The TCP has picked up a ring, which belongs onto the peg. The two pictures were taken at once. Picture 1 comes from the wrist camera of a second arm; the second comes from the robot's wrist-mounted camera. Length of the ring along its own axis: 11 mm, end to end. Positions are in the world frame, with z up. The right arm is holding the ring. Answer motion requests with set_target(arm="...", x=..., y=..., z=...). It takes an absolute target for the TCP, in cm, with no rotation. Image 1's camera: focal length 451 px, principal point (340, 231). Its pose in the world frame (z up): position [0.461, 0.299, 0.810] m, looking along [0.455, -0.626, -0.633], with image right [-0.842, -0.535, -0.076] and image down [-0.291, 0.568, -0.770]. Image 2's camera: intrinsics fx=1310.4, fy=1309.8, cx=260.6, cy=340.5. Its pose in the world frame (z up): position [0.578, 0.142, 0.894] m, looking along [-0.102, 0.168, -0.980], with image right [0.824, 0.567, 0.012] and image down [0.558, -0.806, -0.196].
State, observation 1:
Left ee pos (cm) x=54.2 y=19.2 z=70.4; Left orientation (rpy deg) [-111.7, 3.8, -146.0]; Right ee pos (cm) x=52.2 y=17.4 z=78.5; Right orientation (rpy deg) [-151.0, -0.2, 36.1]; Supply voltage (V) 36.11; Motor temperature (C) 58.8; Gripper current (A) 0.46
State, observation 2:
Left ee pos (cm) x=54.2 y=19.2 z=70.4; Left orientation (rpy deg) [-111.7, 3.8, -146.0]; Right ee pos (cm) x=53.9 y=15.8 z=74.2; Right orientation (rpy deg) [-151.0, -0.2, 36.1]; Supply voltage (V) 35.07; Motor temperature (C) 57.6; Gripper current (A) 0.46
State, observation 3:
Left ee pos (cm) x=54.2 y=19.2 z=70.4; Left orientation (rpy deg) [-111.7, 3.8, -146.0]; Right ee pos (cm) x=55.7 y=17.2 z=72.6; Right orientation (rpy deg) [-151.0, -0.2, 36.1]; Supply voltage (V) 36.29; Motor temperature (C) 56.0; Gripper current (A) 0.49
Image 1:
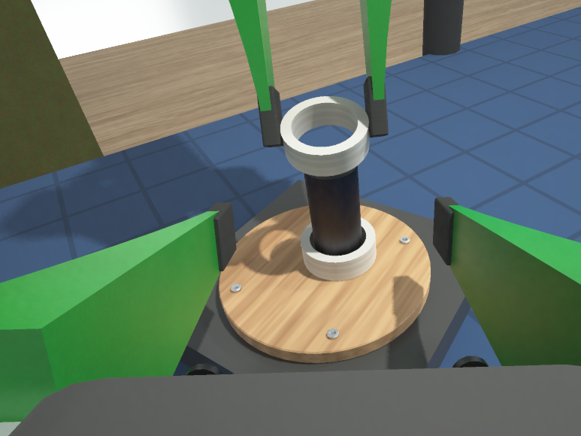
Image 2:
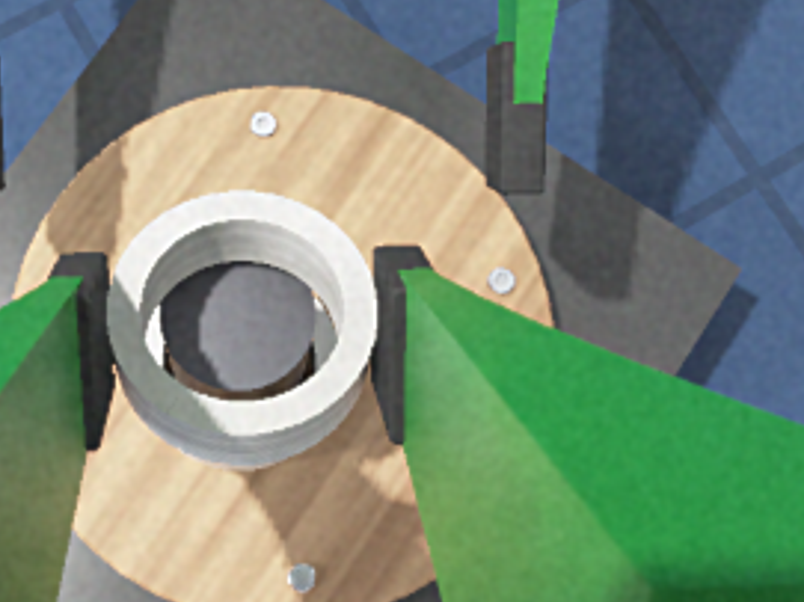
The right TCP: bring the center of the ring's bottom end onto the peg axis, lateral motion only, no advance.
set_target(arm="right", x=55.3, y=17.6, z=72.6)
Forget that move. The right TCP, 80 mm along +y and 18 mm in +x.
set_target(arm="right", x=57.5, y=25.2, z=72.6)
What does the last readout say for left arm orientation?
[-111.7, 3.8, -146.0]
